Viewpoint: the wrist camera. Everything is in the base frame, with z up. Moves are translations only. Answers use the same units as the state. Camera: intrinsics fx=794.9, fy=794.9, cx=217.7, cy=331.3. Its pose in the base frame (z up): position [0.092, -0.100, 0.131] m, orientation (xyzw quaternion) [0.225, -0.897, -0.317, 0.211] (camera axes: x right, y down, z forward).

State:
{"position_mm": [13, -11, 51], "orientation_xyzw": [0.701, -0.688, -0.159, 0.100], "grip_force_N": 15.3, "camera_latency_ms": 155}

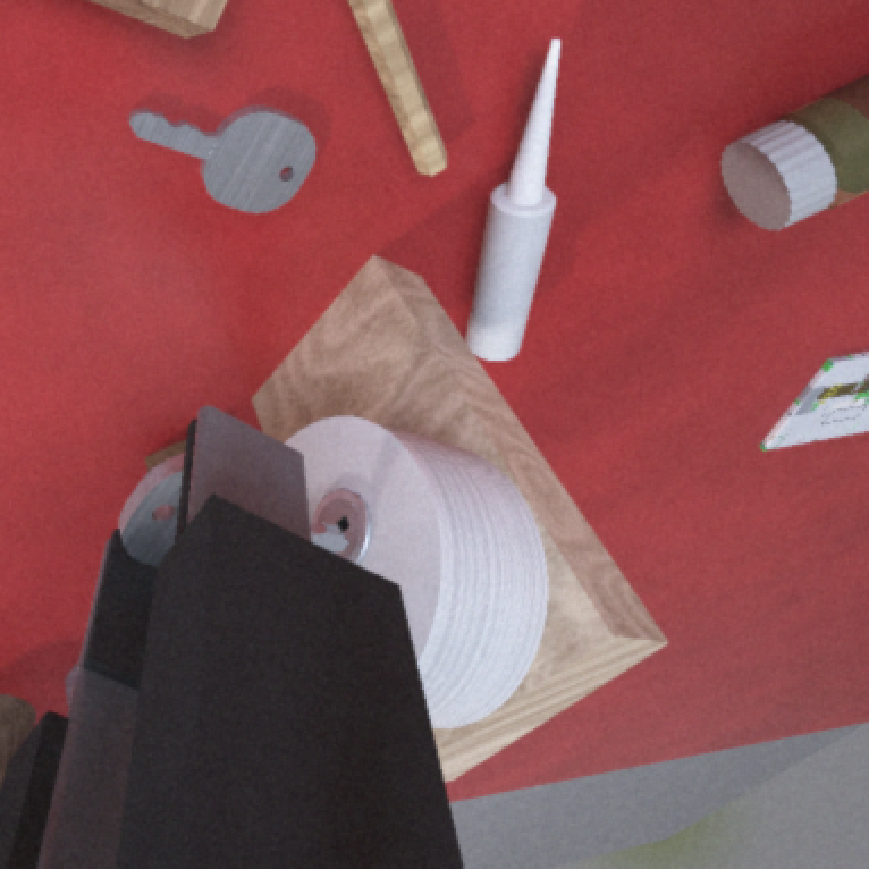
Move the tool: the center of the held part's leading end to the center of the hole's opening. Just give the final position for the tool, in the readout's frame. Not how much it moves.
[11, -9, 47]
